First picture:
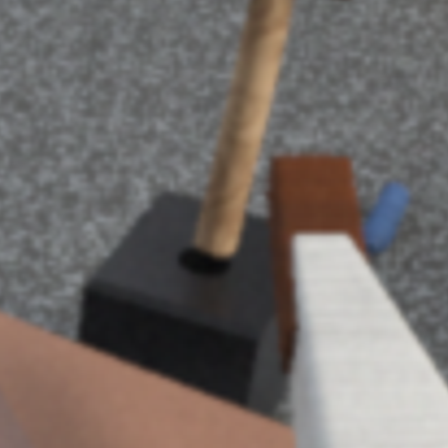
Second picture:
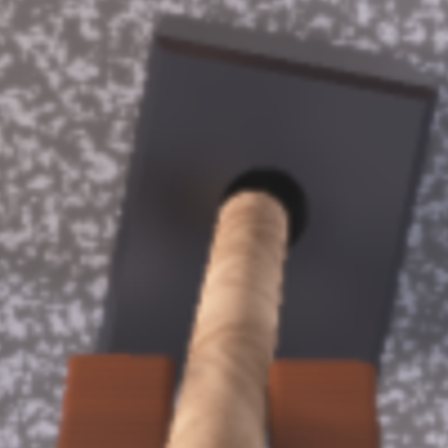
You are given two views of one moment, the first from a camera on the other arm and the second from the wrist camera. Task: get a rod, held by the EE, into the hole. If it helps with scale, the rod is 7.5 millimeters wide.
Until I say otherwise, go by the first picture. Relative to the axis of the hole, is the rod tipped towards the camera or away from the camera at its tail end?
Away
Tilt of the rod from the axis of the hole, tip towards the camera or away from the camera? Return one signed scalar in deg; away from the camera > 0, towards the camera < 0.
-7.2
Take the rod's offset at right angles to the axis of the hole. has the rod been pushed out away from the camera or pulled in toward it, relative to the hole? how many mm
pushed out away from the camera, 0.9 mm
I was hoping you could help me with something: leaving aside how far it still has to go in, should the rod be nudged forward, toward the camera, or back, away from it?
forward
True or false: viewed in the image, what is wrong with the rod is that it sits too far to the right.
True
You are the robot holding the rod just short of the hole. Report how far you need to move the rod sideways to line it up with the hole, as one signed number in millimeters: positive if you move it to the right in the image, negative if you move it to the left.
-1.4 mm
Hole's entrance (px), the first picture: (204, 261)
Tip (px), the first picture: (214, 245)
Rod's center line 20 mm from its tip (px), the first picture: (238, 144)
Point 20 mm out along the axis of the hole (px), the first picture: (220, 165)
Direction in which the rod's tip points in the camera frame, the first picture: [-0.19, 0.93, 0.30]
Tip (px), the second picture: (252, 224)
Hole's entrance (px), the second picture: (264, 211)
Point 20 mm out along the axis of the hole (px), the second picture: (267, 244)
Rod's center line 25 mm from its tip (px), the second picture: (240, 301)
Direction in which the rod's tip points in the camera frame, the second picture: [0.06, -0.31, 0.95]
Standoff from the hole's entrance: 3.2 mm
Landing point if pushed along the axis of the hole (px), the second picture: (252, 219)
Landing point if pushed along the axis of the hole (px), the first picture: (212, 260)
